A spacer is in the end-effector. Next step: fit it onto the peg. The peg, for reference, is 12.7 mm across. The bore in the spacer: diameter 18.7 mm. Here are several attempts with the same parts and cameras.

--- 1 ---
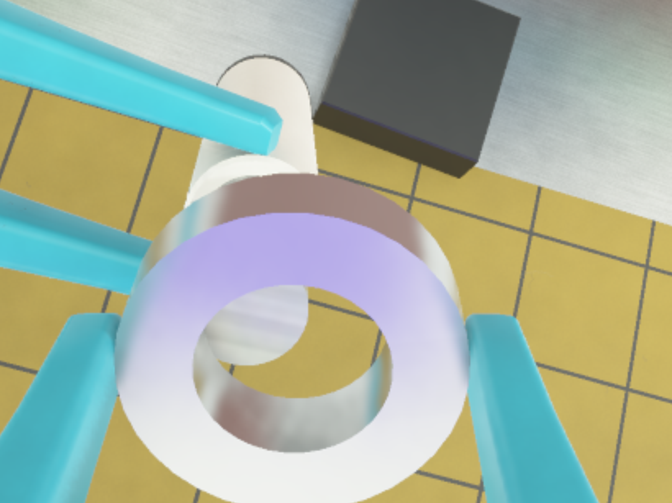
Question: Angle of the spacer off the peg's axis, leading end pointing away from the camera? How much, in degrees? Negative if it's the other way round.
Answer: -7

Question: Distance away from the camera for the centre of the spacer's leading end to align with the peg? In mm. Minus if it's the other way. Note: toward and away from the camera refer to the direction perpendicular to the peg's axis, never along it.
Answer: -0.2

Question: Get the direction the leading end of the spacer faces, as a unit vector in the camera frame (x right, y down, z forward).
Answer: [-0.02, -0.40, 0.91]

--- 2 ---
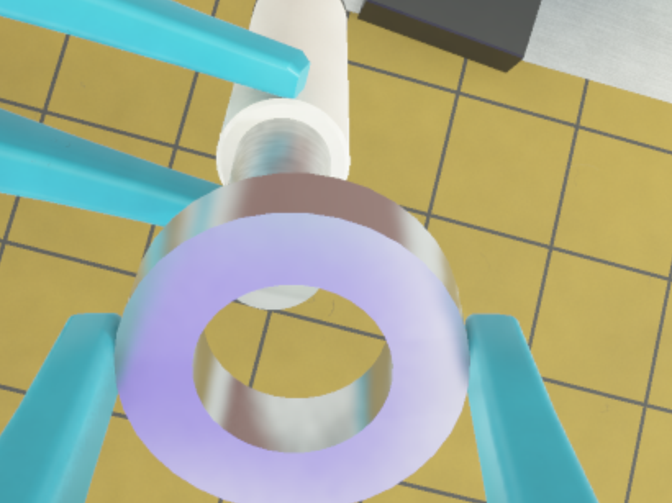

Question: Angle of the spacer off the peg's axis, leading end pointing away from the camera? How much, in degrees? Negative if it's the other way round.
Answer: 0

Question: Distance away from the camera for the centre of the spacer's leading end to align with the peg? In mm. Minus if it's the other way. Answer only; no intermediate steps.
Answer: -1.1

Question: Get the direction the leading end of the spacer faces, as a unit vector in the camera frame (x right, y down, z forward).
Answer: [-0.02, -0.40, 0.91]
